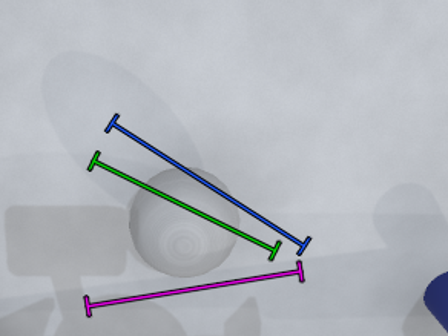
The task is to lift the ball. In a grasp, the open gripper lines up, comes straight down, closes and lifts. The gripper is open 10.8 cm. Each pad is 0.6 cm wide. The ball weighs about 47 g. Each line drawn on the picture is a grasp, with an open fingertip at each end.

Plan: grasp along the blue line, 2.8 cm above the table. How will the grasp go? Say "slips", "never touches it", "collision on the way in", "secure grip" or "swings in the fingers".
slips
